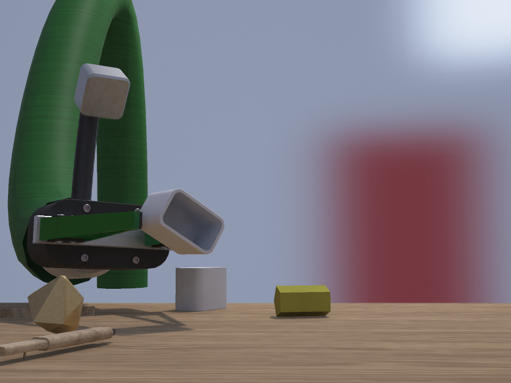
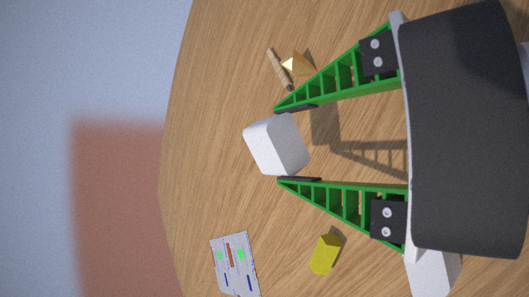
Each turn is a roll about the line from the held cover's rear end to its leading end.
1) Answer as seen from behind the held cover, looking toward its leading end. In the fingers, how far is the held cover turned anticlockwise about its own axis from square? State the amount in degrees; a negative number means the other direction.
28
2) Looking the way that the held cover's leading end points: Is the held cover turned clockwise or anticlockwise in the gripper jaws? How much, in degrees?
28° anticlockwise
